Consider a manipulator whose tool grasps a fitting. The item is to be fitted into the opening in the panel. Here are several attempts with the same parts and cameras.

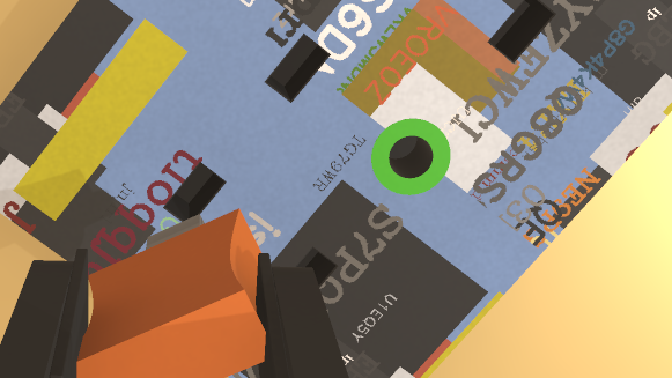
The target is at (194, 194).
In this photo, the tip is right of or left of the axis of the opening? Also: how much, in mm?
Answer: left, 2 mm

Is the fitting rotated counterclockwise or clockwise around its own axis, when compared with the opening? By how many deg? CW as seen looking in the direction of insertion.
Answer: clockwise, 26 deg
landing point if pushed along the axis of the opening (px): (180, 197)

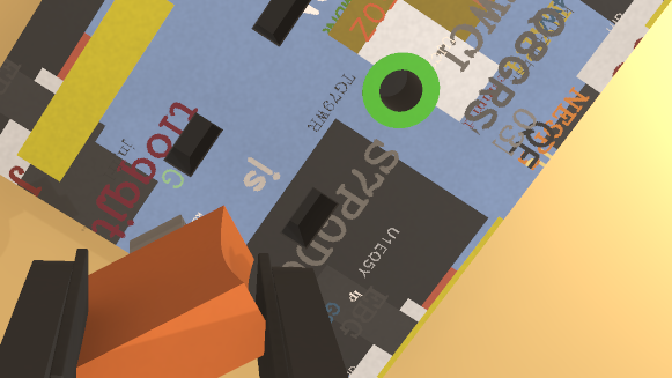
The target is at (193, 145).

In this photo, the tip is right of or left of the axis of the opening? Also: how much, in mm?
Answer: left, 4 mm

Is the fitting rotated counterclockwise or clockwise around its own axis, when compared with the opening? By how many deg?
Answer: clockwise, 29 deg
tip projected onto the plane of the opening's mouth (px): (164, 188)

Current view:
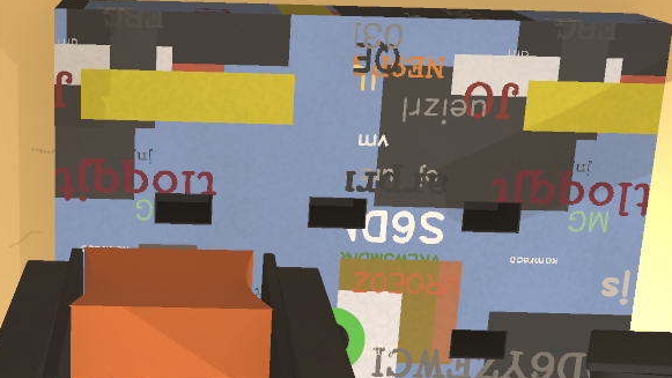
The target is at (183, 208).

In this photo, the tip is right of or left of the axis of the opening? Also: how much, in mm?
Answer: left, 2 mm

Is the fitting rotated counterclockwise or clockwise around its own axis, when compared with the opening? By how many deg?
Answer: 0 deg
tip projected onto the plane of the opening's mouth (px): (169, 201)

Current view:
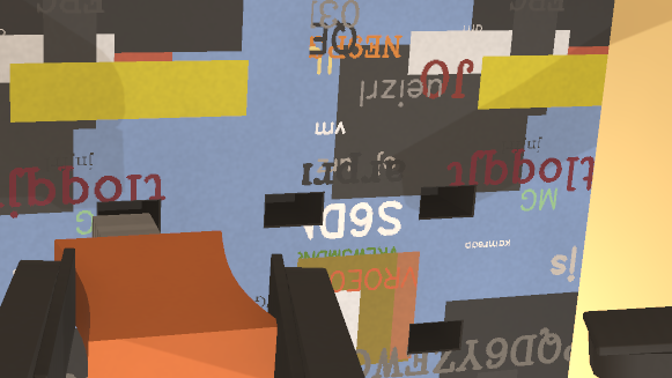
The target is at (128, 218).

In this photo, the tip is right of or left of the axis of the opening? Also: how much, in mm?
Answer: left, 2 mm

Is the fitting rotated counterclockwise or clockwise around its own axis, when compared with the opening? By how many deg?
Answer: 0 deg
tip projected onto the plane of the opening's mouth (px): (112, 214)
